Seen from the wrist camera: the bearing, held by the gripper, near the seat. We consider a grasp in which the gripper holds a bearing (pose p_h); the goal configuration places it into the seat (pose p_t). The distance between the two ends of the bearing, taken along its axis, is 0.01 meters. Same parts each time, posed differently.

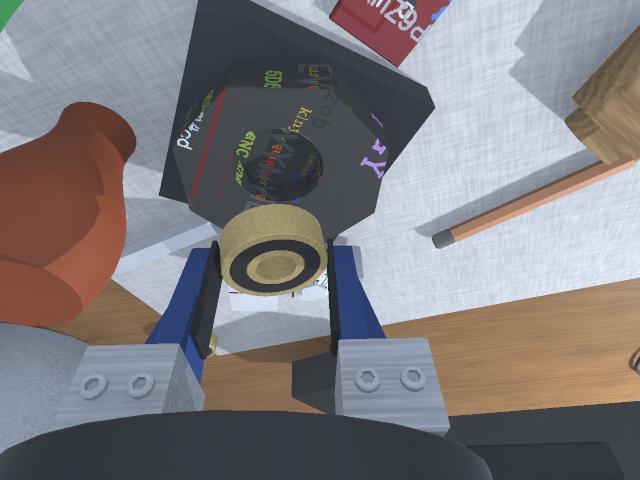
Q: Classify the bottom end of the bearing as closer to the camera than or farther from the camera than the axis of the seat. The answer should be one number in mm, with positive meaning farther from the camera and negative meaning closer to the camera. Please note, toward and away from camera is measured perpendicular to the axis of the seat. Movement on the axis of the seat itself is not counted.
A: 5
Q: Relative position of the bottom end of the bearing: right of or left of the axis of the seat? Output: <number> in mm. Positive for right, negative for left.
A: 0
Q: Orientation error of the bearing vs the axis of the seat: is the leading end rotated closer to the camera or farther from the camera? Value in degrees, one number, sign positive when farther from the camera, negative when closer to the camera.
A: -1
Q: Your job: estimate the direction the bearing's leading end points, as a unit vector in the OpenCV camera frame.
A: [-0.19, -0.77, 0.61]

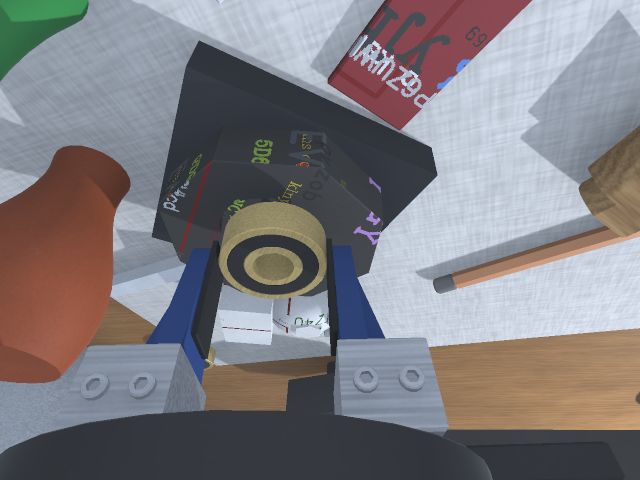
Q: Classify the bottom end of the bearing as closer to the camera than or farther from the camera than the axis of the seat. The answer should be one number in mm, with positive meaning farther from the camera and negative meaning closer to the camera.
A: -5
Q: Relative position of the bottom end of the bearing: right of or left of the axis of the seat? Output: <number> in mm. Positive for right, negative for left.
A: 3
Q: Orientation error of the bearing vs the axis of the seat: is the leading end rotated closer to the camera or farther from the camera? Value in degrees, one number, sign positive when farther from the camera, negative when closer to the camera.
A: 8
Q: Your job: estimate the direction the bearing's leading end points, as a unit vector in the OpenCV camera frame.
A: [-0.03, -0.70, 0.71]
